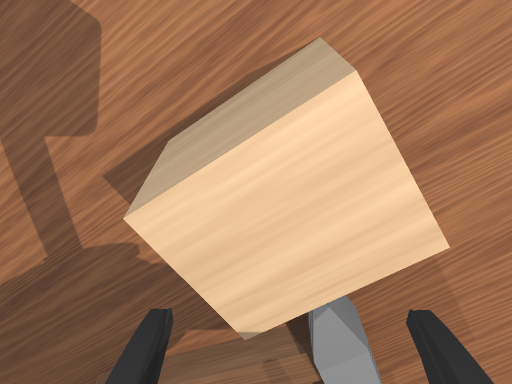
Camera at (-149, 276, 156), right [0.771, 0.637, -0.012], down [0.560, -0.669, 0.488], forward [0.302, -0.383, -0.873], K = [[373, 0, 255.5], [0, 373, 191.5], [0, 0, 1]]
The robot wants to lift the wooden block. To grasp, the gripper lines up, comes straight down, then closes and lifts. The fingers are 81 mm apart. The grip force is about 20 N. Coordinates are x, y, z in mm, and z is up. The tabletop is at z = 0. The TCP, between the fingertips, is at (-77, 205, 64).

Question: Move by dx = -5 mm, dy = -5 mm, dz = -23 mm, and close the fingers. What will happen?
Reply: It slips out as the fingers close.

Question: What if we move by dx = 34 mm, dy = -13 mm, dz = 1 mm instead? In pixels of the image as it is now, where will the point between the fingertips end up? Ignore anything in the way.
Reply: (332, 377)

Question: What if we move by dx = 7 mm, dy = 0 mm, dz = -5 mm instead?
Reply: (302, 312)

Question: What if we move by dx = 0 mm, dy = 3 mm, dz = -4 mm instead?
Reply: (295, 301)

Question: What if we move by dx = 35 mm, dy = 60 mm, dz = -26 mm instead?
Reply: (461, 217)

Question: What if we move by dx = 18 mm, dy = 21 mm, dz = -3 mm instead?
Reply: (369, 299)

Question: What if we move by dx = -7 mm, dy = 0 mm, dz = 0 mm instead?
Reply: (275, 306)
